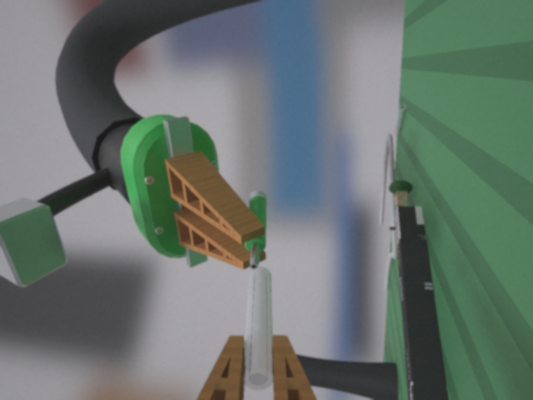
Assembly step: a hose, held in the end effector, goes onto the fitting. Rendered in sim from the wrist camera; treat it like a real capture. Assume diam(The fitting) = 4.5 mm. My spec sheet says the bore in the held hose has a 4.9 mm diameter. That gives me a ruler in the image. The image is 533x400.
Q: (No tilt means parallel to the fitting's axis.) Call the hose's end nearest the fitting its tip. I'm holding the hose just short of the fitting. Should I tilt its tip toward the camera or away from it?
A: Toward the camera.

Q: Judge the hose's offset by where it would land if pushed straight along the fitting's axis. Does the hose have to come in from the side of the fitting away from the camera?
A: No

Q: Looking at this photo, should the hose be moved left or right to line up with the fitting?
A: It should be moved left.
